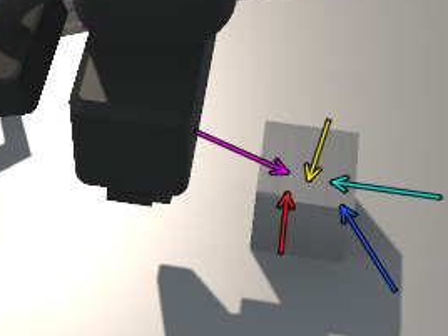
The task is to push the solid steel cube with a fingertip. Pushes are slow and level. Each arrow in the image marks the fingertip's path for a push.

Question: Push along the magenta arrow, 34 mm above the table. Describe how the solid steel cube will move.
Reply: It slides along with almost no turn.
